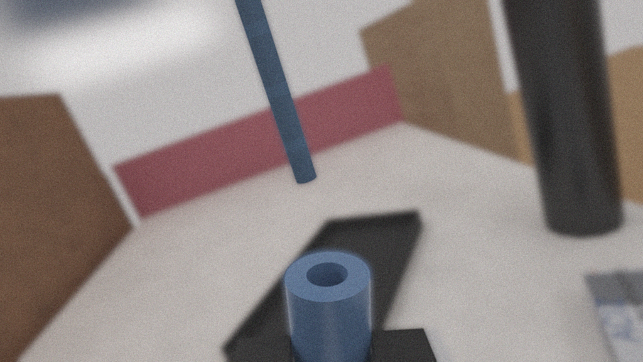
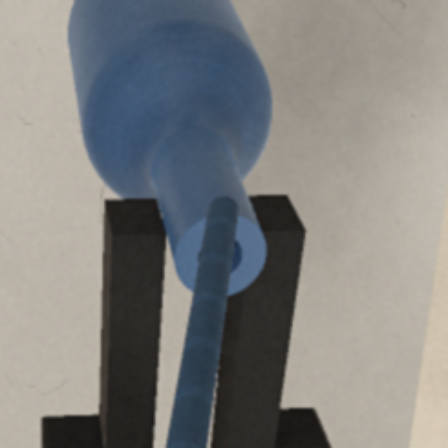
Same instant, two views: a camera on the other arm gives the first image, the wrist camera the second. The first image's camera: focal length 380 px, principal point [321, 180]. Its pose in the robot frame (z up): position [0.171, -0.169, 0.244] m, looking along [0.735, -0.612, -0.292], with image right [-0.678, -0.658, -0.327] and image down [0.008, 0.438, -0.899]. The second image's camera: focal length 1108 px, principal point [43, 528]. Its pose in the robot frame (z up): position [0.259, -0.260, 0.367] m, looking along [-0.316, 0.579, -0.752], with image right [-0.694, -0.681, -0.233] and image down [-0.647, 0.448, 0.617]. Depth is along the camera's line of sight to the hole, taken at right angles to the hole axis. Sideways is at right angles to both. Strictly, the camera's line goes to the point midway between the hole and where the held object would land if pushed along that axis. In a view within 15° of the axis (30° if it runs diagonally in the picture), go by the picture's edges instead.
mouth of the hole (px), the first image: [327, 273]
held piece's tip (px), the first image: [306, 179]
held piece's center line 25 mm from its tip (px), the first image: [259, 36]
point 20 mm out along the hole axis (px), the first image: [319, 152]
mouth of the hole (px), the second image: [220, 256]
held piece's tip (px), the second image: [223, 210]
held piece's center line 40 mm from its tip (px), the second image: [197, 379]
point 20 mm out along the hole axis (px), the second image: [243, 329]
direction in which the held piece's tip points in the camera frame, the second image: [0.19, -0.66, 0.73]
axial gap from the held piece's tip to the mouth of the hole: 11.3 mm
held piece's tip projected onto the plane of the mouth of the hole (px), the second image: [210, 173]
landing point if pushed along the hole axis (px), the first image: [311, 235]
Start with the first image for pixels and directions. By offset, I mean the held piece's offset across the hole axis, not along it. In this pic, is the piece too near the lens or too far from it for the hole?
Too far
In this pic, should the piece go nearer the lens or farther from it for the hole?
Nearer
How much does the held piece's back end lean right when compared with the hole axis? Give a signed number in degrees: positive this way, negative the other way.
-13
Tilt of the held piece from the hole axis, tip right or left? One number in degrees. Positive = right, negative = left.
13
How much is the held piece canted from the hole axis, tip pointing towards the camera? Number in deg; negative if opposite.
1
